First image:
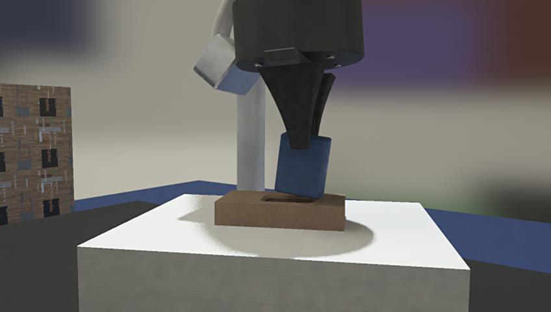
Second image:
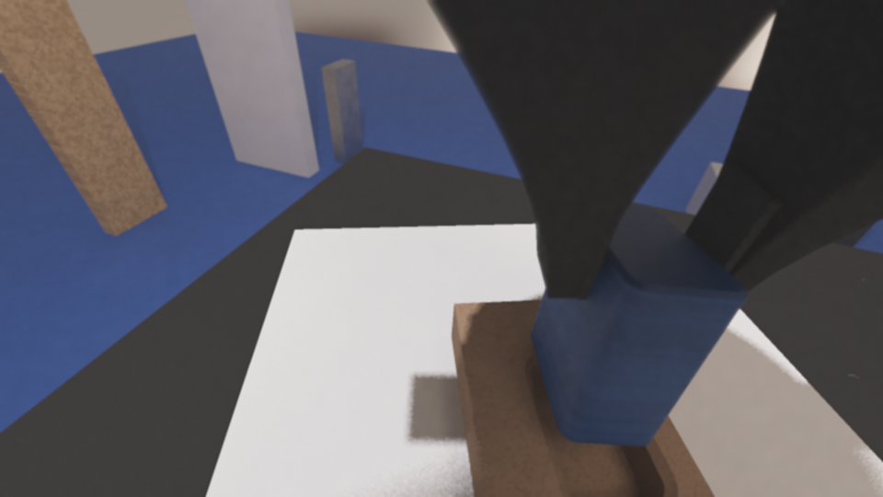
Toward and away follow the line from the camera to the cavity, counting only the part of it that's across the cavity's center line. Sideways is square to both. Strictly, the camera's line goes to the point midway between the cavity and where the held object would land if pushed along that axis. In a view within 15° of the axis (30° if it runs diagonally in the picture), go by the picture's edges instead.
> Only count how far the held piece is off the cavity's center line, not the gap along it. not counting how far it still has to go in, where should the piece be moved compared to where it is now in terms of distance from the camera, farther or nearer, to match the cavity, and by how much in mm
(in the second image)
nearer, 4.1 mm
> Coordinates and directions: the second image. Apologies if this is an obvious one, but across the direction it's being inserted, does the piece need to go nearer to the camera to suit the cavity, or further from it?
nearer
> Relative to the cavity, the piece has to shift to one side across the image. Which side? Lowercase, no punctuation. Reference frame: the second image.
right
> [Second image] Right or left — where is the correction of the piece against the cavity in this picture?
Right
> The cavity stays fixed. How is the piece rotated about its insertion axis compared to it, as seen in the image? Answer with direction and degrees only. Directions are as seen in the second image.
clockwise 6 degrees
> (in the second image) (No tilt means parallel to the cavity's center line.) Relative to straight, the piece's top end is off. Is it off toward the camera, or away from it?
away
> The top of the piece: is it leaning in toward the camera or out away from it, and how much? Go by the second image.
Out away from the camera, 8 degrees
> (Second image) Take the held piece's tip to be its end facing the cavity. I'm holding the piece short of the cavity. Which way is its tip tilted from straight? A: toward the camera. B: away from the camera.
A
